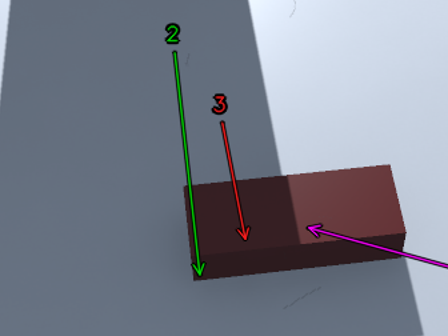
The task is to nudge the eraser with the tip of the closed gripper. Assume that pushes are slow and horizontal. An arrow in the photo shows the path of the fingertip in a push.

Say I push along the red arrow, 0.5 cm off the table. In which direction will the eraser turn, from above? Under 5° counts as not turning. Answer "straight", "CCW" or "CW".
CCW
